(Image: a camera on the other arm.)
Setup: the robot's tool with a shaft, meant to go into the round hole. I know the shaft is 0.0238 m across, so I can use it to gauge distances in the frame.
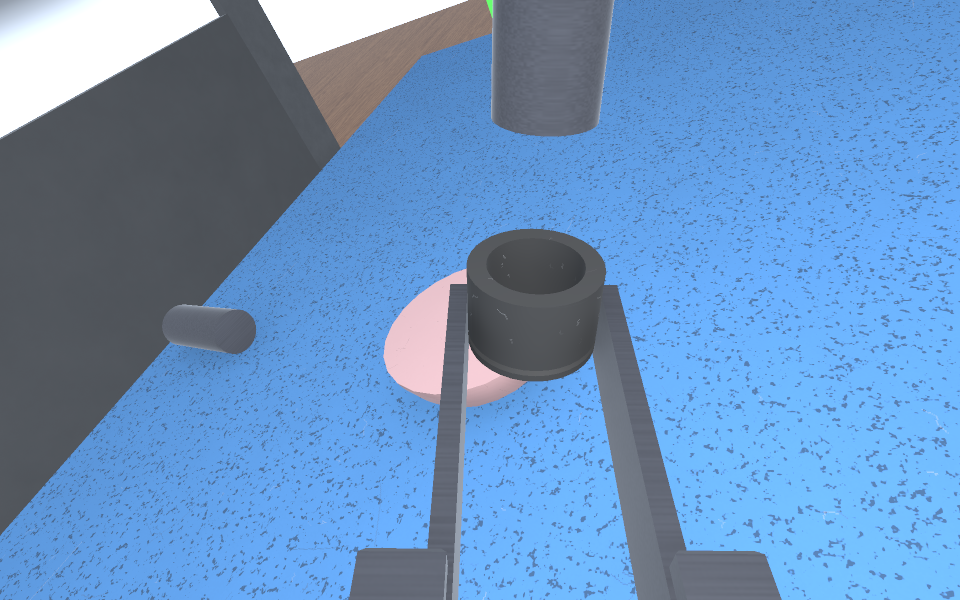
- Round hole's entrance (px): (535, 264)
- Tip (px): (544, 117)
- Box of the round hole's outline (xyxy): [486, 238, 585, 294]
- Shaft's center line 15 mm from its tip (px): (549, 44)
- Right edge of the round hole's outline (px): (585, 267)
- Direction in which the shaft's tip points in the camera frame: [-0.01, 0.81, 0.58]
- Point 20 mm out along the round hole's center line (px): (540, 195)
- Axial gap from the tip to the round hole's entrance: 0.038 m
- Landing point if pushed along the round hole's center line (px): (535, 261)
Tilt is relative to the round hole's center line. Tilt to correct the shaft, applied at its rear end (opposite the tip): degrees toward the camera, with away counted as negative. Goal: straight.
2°
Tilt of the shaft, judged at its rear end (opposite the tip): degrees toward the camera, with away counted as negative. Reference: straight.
-2°
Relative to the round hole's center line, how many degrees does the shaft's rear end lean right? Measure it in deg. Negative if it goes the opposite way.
0
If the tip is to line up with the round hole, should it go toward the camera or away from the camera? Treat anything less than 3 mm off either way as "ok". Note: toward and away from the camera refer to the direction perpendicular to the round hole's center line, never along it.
ok
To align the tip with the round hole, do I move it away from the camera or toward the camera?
Toward
